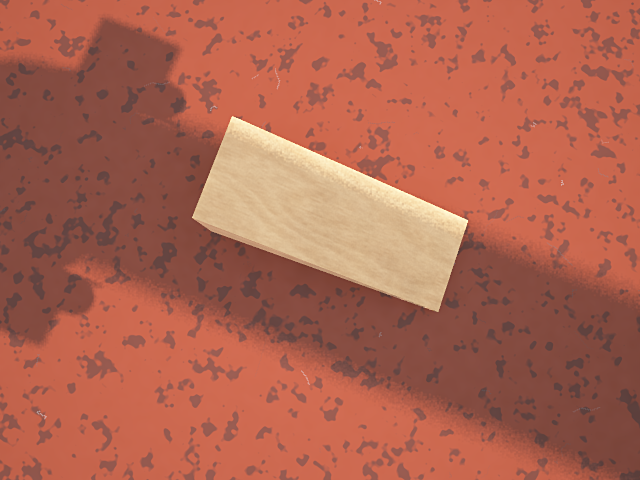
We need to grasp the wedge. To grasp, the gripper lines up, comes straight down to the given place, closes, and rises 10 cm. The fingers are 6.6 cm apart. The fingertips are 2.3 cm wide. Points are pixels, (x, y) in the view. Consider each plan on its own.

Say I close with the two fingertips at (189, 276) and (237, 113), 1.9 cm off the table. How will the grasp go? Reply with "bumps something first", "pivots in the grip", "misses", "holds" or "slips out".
holds

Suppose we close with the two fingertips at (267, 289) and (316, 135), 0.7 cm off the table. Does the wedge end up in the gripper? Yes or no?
Yes

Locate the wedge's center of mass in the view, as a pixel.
(307, 210)

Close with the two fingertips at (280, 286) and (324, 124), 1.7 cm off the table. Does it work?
Yes.

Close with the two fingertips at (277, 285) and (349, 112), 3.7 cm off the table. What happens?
The fingers miss it, and close on air.

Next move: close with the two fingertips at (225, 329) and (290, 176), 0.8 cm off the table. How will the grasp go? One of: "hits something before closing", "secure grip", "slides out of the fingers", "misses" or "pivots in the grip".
hits something before closing

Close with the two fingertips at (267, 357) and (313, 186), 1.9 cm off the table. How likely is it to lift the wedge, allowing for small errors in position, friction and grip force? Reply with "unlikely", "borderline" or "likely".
unlikely

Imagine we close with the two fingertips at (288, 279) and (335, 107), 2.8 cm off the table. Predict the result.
The fingers miss it, and close on air.

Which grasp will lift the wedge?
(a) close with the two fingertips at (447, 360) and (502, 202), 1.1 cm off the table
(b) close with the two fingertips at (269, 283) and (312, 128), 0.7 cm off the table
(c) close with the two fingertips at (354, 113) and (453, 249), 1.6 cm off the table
(b)
